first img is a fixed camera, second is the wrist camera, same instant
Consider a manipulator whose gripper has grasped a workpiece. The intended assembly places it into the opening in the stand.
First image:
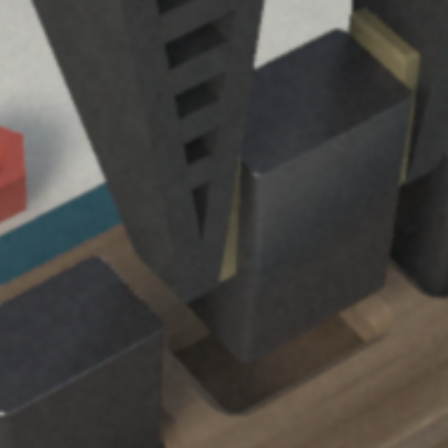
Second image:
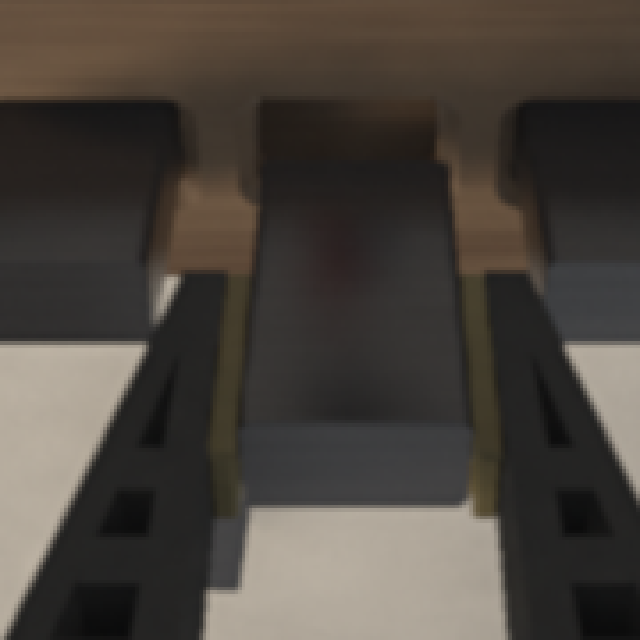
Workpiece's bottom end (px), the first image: (283, 290)
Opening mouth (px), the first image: (271, 325)
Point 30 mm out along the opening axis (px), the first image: (288, 132)
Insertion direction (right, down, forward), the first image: [-0.02, 0.58, 0.81]
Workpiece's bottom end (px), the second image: (355, 200)
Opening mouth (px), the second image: (348, 155)
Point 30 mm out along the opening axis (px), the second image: (346, 415)
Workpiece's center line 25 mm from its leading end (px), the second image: (355, 428)
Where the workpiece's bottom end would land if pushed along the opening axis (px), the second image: (355, 158)
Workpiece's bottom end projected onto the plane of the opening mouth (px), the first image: (280, 324)
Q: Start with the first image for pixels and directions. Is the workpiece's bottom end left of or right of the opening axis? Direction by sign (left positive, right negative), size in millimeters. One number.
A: -0.9
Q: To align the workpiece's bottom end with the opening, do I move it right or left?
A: Left
